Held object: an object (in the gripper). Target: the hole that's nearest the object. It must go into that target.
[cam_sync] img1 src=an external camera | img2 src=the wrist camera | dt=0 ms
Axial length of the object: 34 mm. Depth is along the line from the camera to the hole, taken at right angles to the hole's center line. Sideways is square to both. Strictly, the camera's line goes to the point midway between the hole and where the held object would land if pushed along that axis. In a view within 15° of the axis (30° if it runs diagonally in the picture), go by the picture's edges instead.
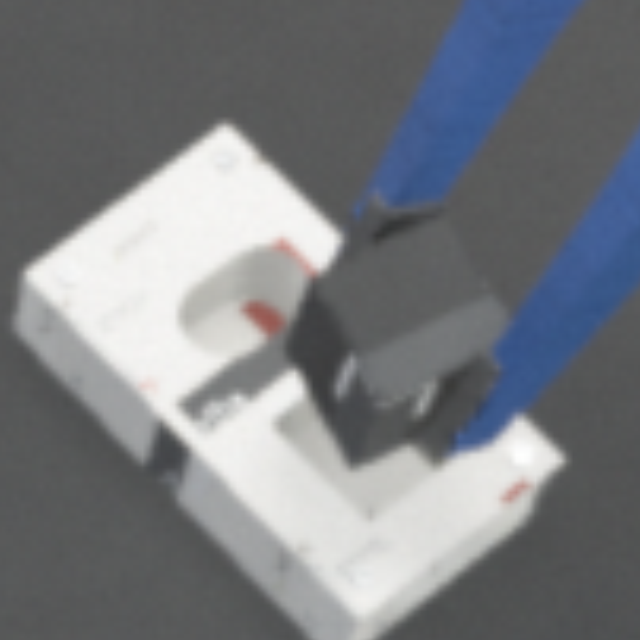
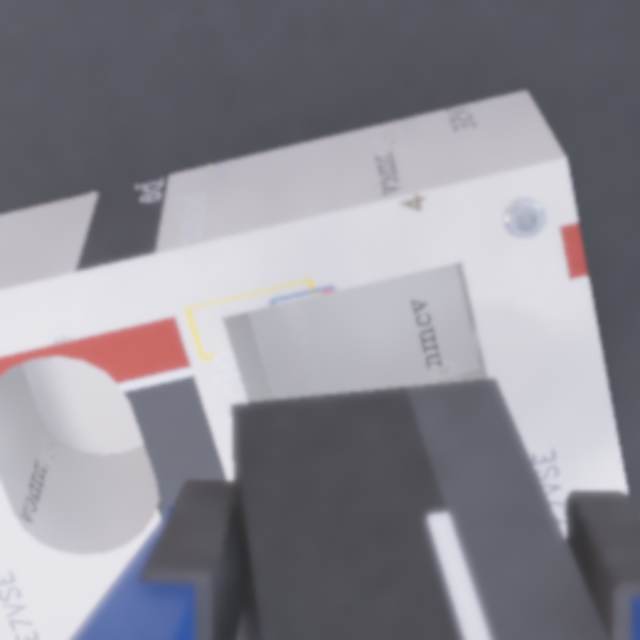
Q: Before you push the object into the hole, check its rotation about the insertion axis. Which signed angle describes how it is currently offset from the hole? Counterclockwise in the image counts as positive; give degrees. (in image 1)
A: -13°

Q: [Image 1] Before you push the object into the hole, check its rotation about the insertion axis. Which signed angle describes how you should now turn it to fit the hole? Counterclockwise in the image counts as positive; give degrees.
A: +13°

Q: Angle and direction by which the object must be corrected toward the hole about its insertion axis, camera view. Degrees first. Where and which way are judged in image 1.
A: 13° counterclockwise

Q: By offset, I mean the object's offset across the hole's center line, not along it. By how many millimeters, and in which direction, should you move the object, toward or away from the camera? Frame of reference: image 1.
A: 0.9 mm toward the camera

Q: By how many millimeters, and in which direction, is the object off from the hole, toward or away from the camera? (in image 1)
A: 0.9 mm away from the camera

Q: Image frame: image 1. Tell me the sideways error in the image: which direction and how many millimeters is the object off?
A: Left, 2.0 mm

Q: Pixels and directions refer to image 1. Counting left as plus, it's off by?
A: 2.0 mm

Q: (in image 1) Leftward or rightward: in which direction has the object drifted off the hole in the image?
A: Leftward

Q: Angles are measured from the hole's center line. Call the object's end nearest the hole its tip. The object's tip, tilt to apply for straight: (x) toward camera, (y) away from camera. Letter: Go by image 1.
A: x

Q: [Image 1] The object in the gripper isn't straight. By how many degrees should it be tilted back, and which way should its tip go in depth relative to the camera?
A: 9°, tip toward the camera

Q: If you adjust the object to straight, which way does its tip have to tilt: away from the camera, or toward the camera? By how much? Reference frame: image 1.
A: Toward the camera, 9 degrees
